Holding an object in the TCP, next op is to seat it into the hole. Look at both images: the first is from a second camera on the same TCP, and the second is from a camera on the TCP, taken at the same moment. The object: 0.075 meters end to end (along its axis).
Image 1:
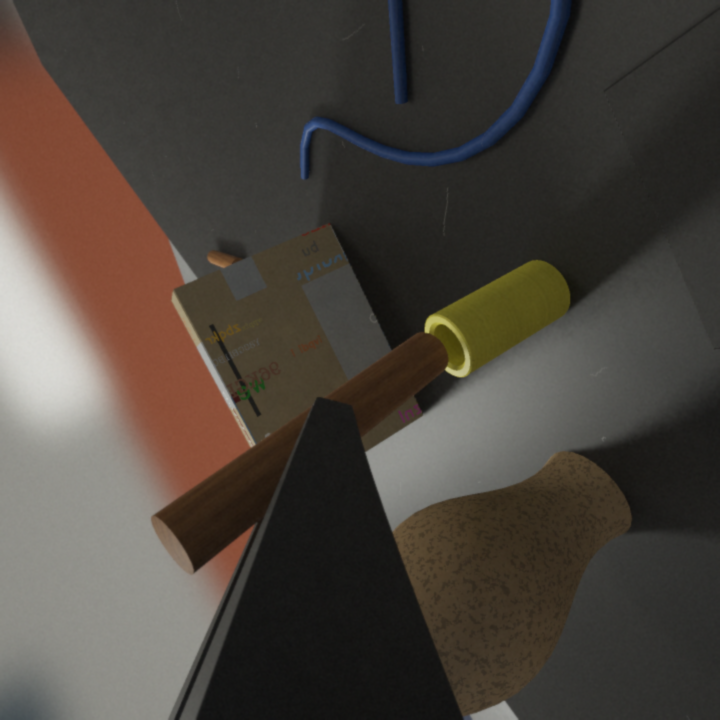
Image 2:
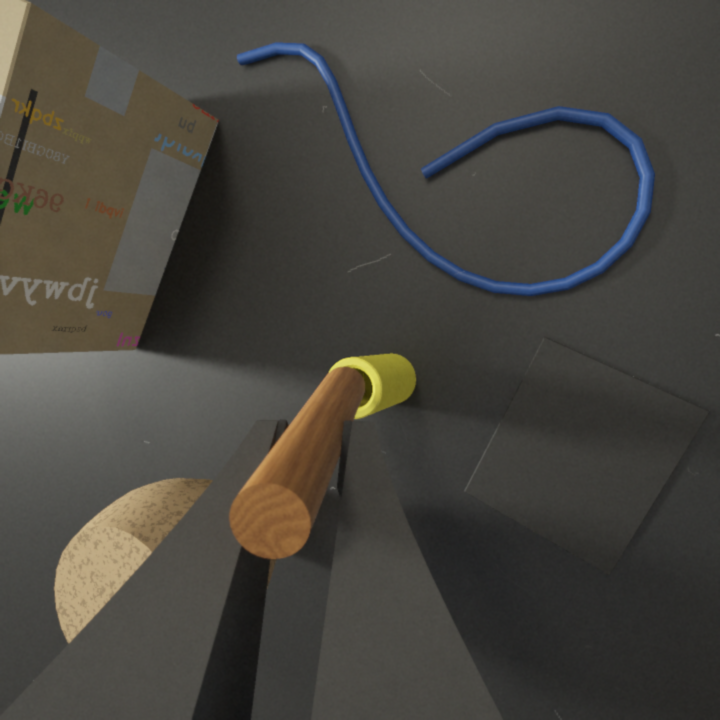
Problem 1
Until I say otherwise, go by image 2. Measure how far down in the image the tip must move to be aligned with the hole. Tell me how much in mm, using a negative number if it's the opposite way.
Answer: 1.1
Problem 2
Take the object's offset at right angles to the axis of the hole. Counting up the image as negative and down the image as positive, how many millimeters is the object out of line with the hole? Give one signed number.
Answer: -1.1 mm
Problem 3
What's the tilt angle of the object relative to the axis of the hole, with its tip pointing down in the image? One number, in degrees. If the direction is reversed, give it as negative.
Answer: -12.8
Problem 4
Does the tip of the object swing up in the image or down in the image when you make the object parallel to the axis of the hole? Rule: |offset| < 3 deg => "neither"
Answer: down
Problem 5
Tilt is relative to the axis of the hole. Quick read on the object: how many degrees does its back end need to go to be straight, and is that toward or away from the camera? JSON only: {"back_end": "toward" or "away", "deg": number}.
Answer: {"back_end": "away", "deg": 12.5}
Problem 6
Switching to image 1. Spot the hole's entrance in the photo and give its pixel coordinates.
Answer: x=446, y=346
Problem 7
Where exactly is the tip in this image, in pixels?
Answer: x=428, y=353
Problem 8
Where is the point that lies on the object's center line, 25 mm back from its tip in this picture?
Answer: x=365, y=400
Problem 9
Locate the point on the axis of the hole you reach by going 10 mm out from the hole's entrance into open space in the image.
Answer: x=416, y=364
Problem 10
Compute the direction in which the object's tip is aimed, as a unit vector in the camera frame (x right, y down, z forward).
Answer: [0.65, -0.44, 0.62]
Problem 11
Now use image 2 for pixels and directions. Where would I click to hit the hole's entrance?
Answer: x=352, y=388
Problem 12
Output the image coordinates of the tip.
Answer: x=344, y=386
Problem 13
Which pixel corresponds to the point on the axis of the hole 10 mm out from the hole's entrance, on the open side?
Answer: x=338, y=391
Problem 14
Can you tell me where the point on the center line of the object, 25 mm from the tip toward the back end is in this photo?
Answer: x=329, y=413
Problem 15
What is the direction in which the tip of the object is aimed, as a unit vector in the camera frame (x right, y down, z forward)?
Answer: [0.11, -0.22, 0.97]
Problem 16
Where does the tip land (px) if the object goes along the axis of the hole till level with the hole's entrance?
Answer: x=351, y=384
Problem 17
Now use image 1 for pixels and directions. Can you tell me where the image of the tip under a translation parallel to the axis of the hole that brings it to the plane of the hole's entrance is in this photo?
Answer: x=443, y=344
